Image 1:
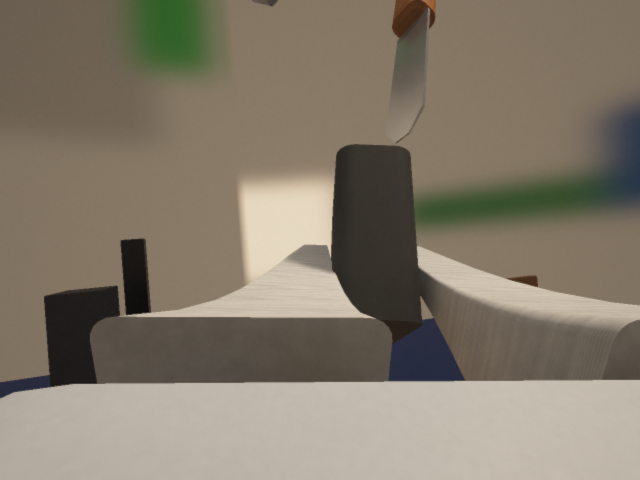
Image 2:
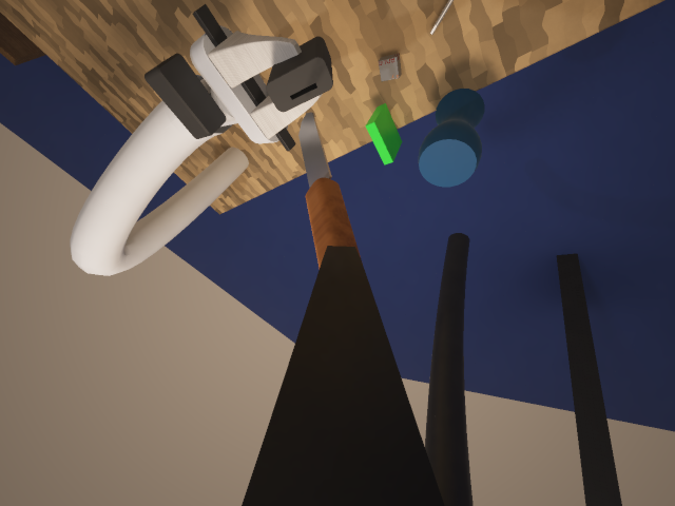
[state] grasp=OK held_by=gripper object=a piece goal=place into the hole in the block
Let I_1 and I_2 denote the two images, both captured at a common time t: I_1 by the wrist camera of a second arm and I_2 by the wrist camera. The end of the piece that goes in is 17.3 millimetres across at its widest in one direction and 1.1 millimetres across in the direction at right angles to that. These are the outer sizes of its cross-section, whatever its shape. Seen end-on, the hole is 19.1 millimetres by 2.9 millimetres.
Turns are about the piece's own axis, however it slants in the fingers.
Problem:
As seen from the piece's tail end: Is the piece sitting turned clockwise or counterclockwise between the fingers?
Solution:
clockwise

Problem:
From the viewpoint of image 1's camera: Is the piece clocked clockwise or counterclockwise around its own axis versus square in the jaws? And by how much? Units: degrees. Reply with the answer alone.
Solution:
counterclockwise, 31 degrees
